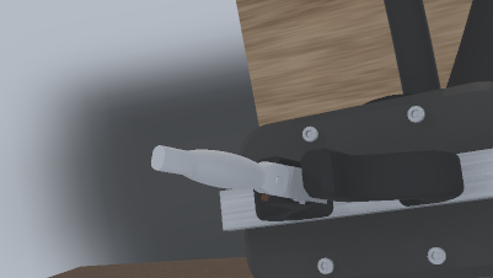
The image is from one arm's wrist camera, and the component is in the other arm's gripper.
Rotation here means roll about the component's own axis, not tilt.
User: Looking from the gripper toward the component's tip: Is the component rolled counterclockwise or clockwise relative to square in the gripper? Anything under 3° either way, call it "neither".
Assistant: Counterclockwise
